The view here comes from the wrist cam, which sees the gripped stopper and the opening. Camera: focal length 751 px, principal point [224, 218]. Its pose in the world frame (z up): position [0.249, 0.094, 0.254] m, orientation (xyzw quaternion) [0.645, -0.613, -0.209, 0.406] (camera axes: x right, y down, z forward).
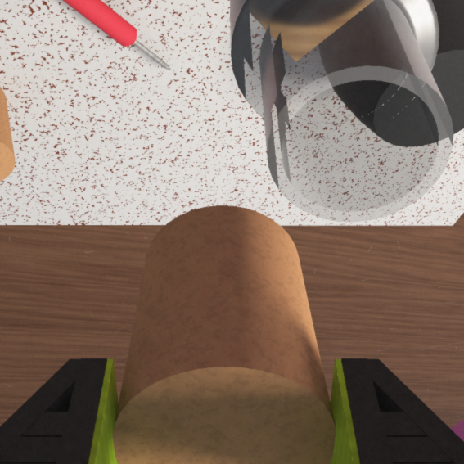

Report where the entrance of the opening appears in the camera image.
[359, 150]
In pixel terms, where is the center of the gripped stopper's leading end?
[222, 268]
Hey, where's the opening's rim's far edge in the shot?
[362, 210]
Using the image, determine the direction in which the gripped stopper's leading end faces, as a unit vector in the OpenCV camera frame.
[-0.01, -0.58, 0.81]
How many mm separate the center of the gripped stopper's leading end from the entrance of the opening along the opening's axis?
21 mm
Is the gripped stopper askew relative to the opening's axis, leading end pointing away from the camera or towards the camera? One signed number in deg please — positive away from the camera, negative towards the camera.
3
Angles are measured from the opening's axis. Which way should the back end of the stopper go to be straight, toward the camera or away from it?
Away from the camera, by 3°.
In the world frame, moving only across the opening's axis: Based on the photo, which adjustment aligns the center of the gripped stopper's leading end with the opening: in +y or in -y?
-y
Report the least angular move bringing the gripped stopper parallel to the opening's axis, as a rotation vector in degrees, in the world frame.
[0, -3, 1]
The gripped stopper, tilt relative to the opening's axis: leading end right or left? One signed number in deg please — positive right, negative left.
-1
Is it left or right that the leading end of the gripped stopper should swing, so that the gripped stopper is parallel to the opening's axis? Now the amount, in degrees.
1 deg right
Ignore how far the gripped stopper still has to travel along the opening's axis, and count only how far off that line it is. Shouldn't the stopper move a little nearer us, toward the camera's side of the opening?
Yes
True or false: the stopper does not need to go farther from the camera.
True
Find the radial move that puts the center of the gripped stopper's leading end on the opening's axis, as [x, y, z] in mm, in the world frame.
[14.2, -23.3, 3.2]
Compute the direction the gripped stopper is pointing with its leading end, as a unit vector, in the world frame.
[-0.27, -0.25, -0.93]
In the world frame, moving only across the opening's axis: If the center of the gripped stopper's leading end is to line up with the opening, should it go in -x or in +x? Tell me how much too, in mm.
14 mm +x
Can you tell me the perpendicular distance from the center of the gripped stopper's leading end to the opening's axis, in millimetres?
27
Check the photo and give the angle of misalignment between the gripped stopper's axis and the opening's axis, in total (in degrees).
3
